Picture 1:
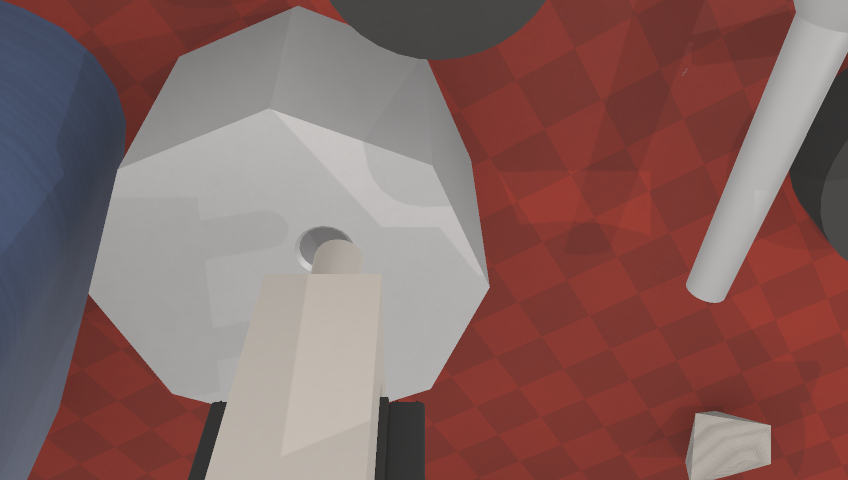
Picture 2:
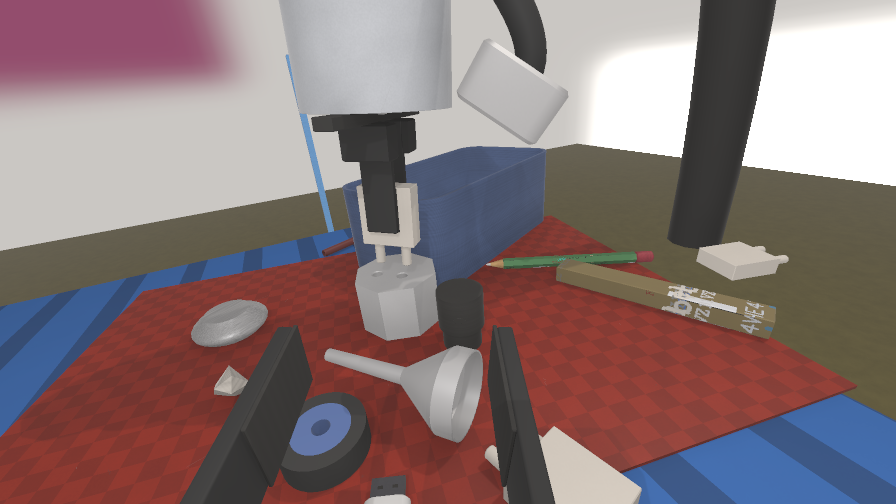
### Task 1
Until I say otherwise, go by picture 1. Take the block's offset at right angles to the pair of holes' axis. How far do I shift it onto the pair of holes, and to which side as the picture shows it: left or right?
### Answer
2.1 mm to the left

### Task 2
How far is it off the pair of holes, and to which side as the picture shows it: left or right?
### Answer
2.1 mm to the right

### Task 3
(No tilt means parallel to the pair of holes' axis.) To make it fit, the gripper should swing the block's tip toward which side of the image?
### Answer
Left

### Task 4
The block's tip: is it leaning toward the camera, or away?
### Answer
away

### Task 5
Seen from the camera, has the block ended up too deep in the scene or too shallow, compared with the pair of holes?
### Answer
Too shallow
